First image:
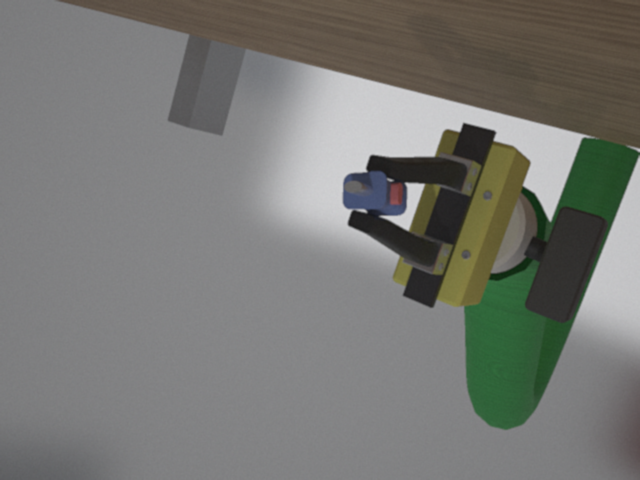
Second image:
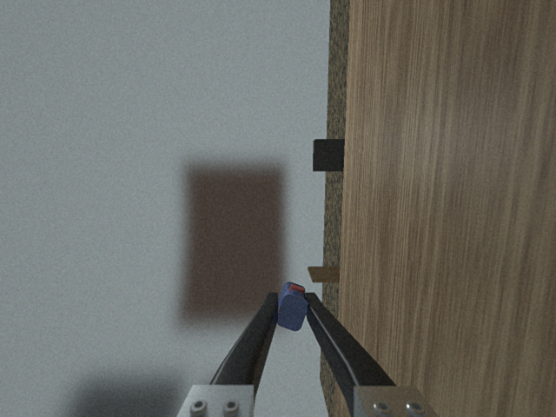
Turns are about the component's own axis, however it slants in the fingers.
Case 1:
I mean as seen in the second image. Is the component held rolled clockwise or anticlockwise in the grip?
Clockwise
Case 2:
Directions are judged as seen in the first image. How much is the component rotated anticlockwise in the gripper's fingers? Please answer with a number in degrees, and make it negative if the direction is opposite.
19
